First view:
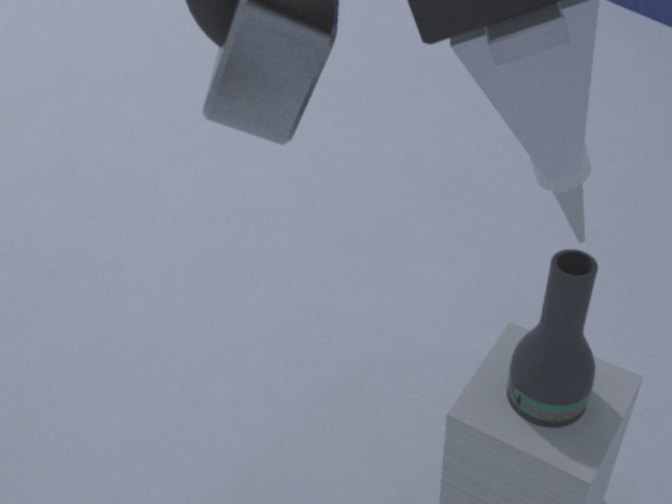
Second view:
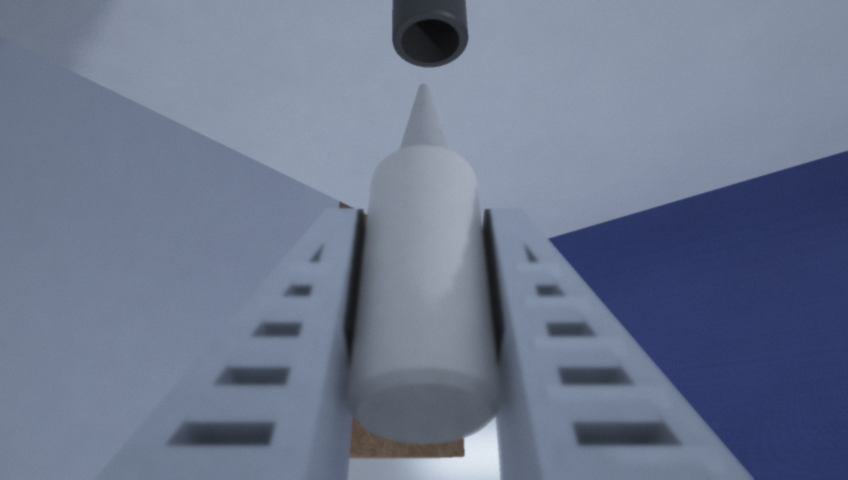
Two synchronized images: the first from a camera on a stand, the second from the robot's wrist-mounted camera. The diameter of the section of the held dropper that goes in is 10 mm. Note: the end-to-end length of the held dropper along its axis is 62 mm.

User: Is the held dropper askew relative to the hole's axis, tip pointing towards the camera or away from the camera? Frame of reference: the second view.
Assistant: away
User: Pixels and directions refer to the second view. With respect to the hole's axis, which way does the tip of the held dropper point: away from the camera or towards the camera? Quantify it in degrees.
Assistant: 20 degrees away
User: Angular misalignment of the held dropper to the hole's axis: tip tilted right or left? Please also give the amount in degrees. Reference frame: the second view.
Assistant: 1 degree right
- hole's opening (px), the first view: (574, 263)
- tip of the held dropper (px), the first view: (581, 240)
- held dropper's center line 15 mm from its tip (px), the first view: (572, 205)
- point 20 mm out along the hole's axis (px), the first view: (584, 214)
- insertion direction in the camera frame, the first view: [0.04, 0.75, 0.67]
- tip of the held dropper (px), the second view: (423, 88)
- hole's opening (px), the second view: (430, 42)
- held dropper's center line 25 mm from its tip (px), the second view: (423, 176)
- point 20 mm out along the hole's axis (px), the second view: (433, 129)
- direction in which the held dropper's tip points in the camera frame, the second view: [0.00, -0.72, 0.69]
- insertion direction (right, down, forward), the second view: [-0.02, -0.91, 0.40]
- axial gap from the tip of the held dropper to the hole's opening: 11 mm
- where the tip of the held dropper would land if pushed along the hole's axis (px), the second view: (422, 43)
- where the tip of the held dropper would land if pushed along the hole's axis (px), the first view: (576, 266)
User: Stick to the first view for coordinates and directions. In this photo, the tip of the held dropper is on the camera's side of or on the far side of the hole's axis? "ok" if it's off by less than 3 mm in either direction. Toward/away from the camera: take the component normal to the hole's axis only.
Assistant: ok
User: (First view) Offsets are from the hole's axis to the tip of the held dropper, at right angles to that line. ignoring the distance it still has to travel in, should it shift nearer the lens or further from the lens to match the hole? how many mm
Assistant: further from the lens, 1 mm
